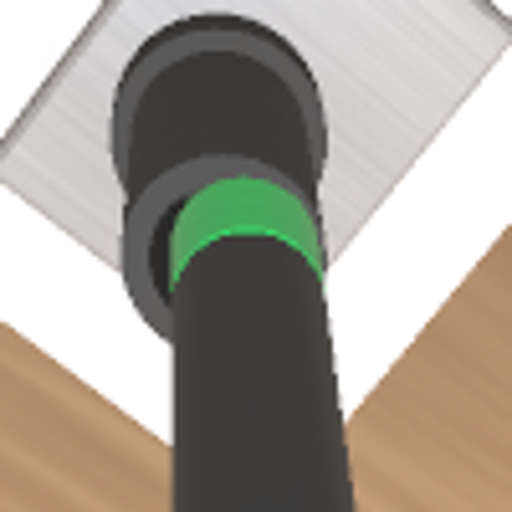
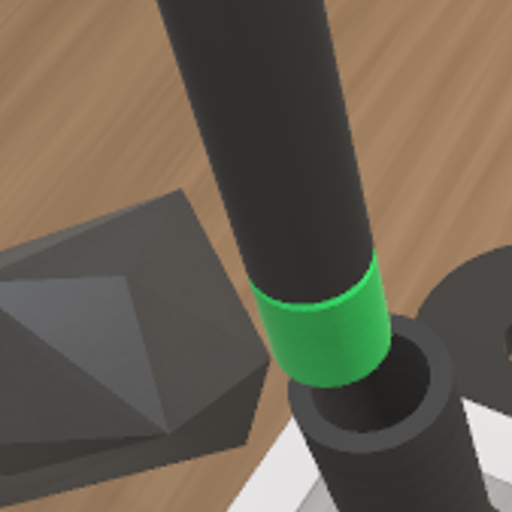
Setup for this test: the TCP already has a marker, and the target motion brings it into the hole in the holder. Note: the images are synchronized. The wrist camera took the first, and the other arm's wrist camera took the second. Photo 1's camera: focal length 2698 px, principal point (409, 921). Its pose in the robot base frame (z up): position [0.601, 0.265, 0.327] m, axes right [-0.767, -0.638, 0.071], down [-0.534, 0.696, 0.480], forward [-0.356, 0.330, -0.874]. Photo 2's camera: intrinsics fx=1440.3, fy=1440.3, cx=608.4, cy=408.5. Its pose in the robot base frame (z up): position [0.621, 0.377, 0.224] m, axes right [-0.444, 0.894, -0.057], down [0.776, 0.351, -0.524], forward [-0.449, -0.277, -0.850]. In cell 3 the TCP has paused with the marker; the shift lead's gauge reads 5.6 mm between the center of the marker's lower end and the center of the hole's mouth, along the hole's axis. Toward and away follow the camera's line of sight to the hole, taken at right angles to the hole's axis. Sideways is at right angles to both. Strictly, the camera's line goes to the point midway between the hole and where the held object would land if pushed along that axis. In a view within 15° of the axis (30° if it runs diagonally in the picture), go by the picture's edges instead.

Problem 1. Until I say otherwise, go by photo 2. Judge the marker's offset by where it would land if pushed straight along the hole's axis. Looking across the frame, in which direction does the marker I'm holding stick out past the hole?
To the left.
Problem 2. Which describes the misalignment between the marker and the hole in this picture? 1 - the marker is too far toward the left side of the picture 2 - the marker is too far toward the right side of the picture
1
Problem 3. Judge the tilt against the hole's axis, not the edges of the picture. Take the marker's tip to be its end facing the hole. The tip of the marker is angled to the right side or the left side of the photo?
It is angled to the left side.
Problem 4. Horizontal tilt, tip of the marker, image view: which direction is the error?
Left
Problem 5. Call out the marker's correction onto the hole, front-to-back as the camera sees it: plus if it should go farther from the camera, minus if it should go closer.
-2.1 mm
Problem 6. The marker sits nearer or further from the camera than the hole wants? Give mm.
Further, 2.1 mm.
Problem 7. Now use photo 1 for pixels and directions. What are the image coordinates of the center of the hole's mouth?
(224, 259)
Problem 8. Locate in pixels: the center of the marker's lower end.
(244, 246)
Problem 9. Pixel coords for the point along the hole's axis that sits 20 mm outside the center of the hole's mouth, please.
(226, 327)
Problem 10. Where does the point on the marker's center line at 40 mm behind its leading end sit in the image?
(257, 432)
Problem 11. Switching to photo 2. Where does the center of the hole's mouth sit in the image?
(370, 380)
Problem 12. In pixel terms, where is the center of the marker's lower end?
(333, 343)
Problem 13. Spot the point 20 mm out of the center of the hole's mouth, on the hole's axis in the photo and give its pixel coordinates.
(328, 265)
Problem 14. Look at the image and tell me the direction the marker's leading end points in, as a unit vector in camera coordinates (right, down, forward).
[-0.01, 0.54, 0.84]
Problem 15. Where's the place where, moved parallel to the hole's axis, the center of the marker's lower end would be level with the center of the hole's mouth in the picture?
(344, 372)
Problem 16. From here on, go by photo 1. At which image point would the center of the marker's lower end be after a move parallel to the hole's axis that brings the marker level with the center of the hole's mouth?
(243, 229)
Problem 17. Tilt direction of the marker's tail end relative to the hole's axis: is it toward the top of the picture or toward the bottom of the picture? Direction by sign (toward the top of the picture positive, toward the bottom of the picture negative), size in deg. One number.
-4
